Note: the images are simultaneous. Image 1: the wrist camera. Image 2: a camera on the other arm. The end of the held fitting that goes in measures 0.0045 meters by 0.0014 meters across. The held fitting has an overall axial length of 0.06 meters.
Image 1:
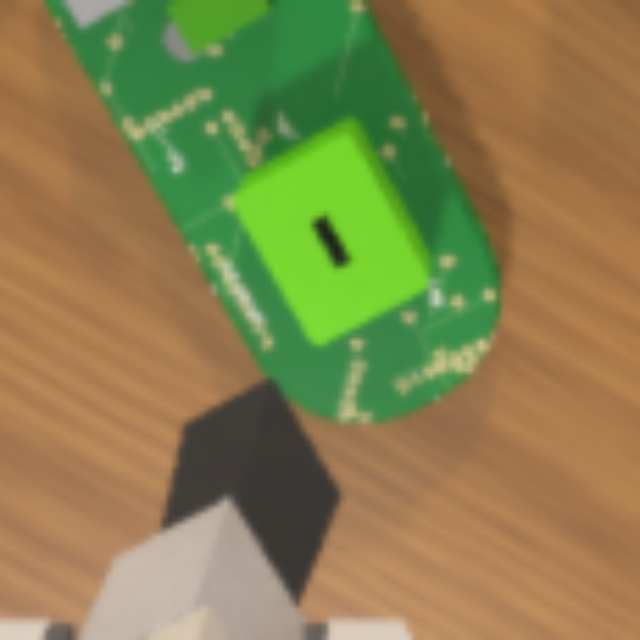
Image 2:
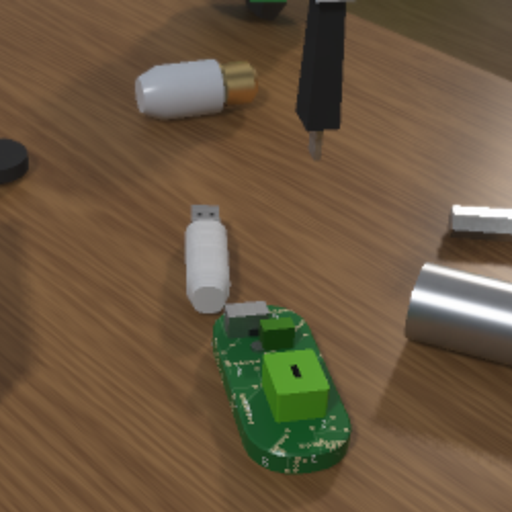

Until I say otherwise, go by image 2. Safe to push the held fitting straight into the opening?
Yes. It's lined up and straight, so guide it straight in.
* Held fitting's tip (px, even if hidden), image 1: (274, 423)
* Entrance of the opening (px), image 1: (331, 242)
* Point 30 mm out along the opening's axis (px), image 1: (304, 330)
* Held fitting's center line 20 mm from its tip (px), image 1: (242, 529)
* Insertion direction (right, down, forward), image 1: [0.02, -0.46, 0.89]
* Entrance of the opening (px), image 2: (295, 371)
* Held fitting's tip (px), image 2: (314, 155)
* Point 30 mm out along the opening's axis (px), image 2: (305, 259)
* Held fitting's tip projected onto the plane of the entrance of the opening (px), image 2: (295, 371)
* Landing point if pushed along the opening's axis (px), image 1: (330, 241)
